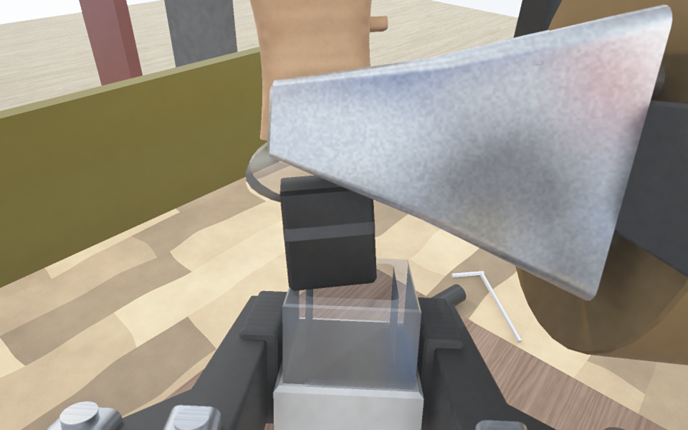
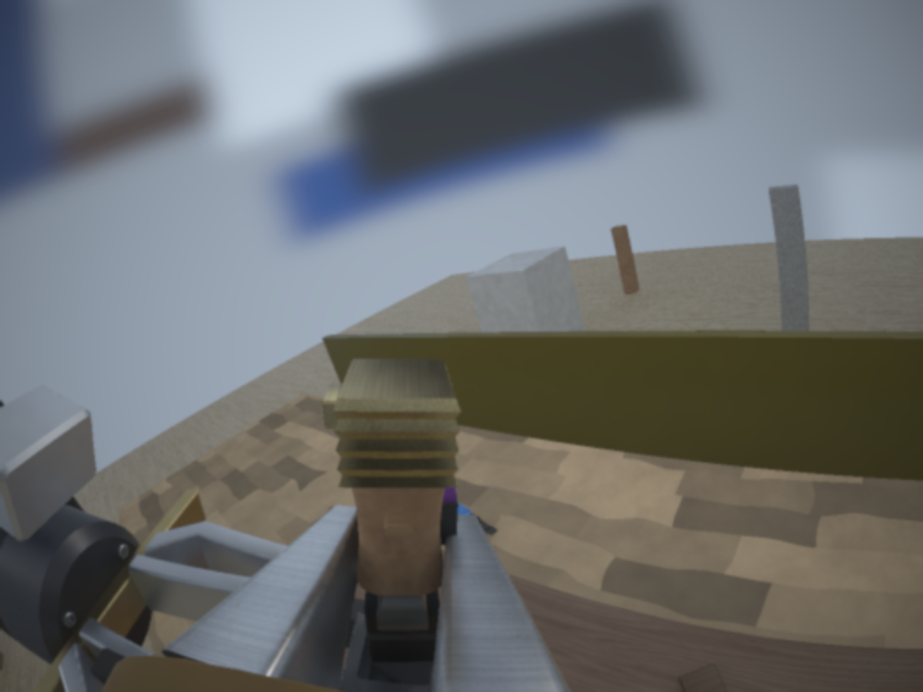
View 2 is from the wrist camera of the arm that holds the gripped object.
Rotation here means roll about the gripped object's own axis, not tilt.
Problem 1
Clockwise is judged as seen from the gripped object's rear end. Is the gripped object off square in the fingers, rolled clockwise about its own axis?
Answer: No

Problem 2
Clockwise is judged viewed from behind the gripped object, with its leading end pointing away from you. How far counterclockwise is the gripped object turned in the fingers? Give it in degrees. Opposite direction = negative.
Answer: 8

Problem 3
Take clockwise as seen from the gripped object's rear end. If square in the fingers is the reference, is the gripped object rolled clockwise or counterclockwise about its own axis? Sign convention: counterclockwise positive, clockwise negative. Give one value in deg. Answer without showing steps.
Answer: 8

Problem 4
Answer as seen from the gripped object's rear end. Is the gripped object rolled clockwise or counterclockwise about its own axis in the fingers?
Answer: Counterclockwise
